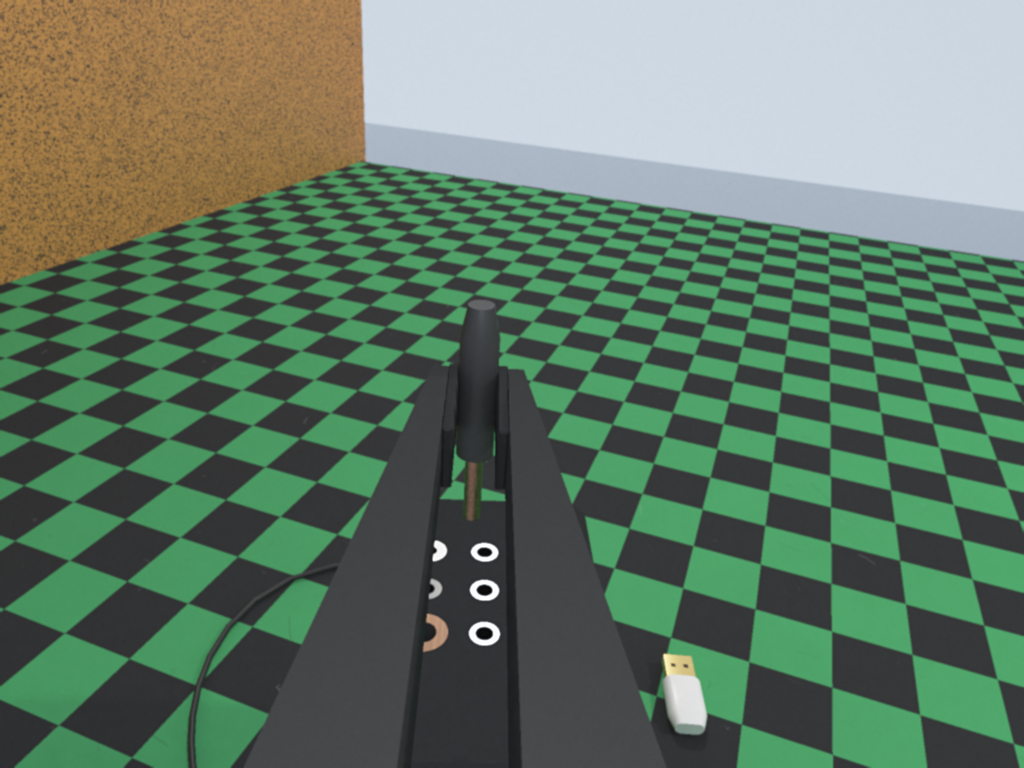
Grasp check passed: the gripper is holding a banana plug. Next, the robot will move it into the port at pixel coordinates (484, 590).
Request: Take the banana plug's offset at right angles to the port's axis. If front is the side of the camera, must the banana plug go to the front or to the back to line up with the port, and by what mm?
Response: To the back, 14 mm.

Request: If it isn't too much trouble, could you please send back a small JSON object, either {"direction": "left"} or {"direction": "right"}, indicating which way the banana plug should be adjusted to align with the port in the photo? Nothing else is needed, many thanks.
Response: {"direction": "right"}
